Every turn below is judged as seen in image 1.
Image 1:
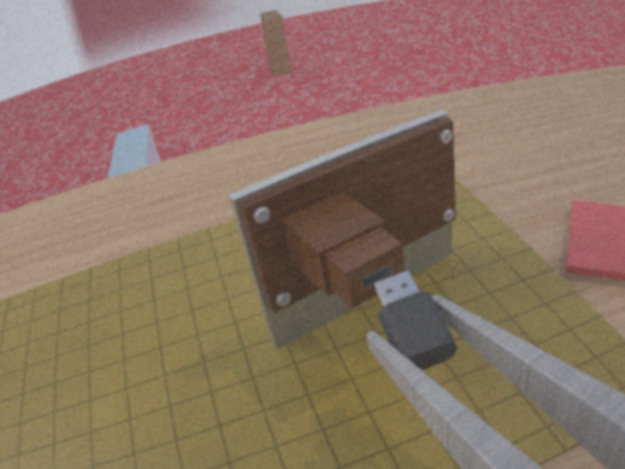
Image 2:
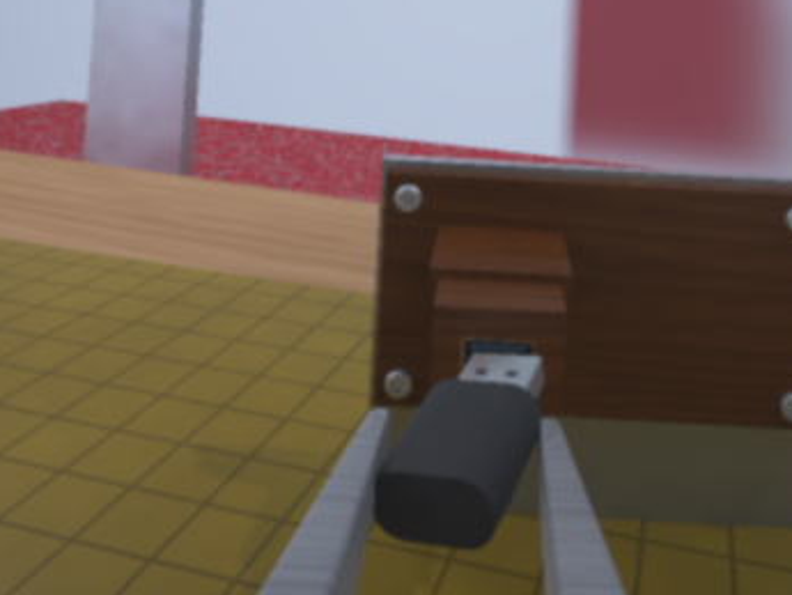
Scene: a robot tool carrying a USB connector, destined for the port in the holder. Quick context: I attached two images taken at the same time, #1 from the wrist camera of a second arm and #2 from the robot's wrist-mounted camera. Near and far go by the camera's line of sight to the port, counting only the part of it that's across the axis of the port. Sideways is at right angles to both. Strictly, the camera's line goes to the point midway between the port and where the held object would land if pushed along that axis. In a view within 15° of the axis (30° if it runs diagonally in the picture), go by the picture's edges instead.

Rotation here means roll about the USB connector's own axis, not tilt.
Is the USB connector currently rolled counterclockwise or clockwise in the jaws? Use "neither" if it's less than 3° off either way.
counterclockwise
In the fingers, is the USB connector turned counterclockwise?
yes
